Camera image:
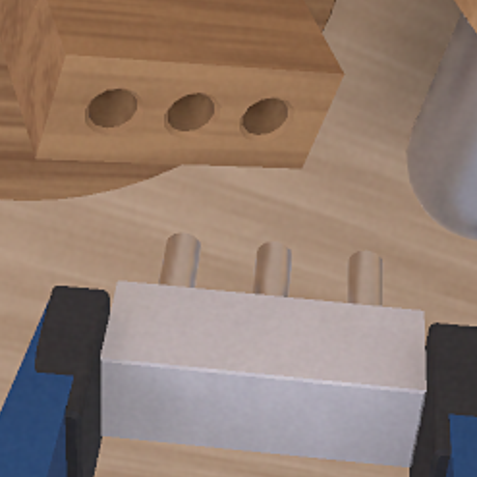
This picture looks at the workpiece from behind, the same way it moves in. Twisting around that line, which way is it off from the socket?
Counterclockwise.
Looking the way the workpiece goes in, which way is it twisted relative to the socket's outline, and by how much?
Counterclockwise, 15°
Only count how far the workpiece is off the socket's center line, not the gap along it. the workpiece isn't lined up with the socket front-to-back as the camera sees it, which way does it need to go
forward, toward the camera
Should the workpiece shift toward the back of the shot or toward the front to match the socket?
Toward the front
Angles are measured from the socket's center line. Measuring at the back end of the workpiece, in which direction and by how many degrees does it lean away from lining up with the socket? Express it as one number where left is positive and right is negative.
+19°
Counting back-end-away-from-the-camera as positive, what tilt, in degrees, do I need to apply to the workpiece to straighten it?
14 degrees
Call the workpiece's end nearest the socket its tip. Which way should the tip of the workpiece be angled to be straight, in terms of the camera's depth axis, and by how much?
Toward the camera, 14°
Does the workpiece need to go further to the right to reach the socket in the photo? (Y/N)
N
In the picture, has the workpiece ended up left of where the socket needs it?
No
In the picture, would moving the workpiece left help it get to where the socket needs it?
Yes
